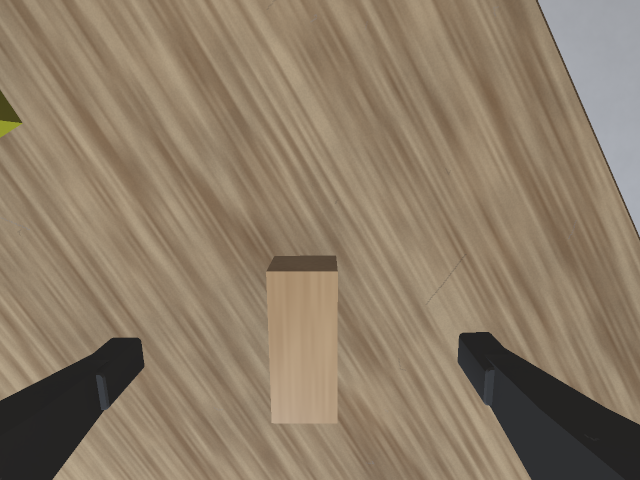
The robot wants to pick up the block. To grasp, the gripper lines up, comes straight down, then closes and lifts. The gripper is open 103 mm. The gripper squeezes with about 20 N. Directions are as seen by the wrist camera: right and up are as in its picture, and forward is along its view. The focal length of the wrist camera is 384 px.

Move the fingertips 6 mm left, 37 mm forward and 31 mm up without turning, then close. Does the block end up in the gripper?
No.

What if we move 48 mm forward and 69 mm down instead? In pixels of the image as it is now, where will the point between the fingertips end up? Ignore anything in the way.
(303, 473)

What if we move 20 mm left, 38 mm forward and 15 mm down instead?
(256, 360)
